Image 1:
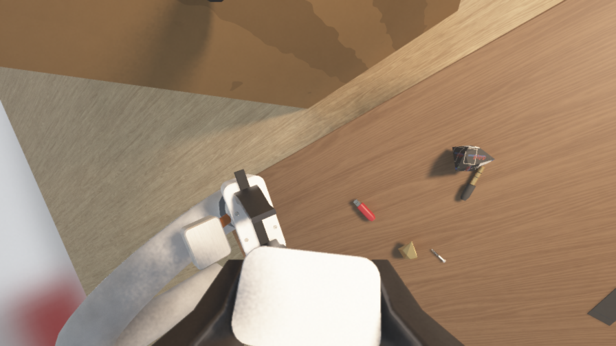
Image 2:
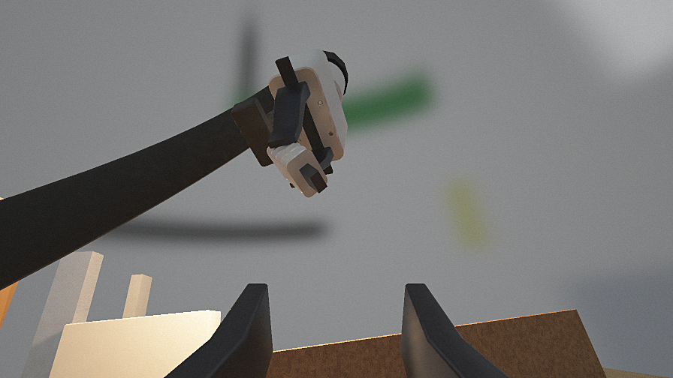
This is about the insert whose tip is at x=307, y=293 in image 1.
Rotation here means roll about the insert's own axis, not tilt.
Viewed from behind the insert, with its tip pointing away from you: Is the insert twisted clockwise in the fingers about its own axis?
yes
